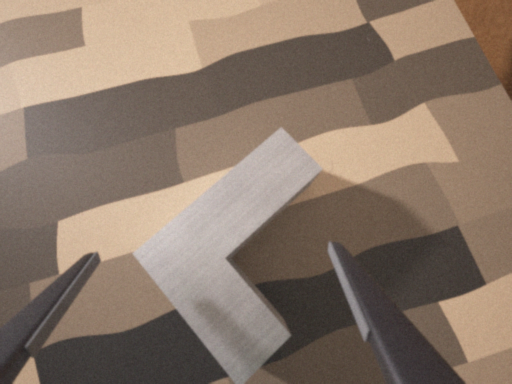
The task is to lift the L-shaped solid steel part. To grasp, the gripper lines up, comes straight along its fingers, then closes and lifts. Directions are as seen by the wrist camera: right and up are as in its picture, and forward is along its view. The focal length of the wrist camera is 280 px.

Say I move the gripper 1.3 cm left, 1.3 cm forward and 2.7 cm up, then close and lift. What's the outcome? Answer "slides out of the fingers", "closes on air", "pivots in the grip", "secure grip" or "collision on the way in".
closes on air
